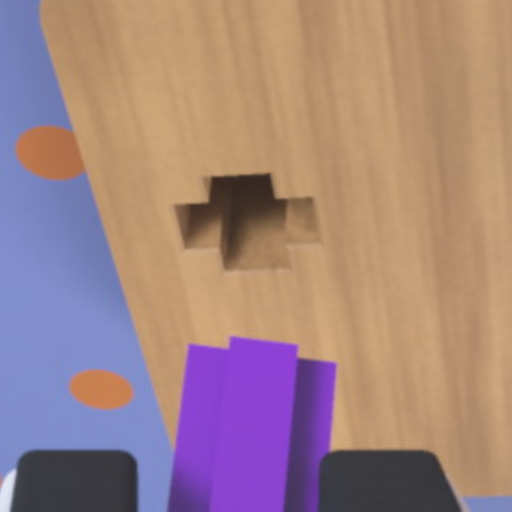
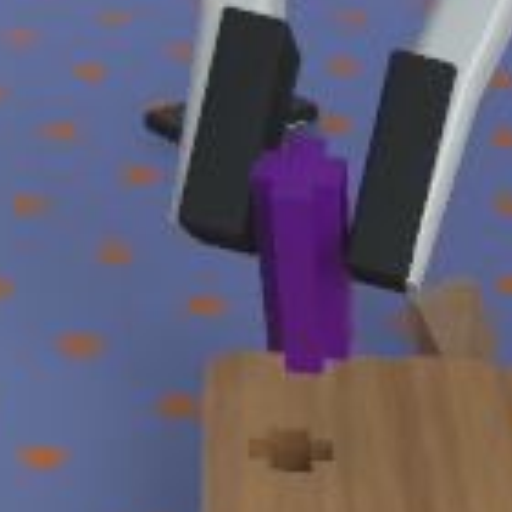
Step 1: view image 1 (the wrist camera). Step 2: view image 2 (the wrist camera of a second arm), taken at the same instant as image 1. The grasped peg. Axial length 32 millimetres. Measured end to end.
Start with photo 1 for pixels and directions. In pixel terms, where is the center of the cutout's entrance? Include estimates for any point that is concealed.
(246, 226)
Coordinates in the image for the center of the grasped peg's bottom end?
(261, 362)
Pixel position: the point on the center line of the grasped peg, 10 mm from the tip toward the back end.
(247, 491)
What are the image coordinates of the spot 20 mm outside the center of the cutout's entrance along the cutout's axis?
(230, 416)
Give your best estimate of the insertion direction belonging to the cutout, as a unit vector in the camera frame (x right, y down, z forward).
[0.12, -0.66, 0.74]
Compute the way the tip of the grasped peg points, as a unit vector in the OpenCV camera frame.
[0.14, -0.88, 0.46]
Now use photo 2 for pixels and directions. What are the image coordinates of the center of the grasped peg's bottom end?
(311, 343)
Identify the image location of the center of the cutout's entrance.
(290, 448)
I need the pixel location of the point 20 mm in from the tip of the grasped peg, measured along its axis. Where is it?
(303, 238)
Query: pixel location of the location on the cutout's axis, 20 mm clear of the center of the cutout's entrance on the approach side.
(295, 323)
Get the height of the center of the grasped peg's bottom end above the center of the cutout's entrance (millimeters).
16.2
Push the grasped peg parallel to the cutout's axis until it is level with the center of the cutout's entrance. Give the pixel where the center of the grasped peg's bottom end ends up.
(306, 443)
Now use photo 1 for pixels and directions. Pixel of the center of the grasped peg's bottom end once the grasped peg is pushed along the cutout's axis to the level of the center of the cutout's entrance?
(271, 212)
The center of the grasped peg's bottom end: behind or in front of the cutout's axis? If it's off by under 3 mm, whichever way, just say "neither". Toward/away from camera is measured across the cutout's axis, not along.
neither
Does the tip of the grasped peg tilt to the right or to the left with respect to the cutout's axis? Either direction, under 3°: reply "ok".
ok
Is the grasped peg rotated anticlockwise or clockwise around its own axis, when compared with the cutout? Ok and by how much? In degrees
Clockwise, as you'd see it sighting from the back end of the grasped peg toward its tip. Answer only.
12.2° clockwise
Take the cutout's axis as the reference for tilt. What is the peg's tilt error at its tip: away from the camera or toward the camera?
The tip is off by 20.5° toward the camera.
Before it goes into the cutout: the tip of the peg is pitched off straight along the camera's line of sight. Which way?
Toward the lens
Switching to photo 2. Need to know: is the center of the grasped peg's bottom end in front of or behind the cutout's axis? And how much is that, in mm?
1.7 mm behind
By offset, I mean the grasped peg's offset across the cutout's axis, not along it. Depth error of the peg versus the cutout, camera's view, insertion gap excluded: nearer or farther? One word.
farther
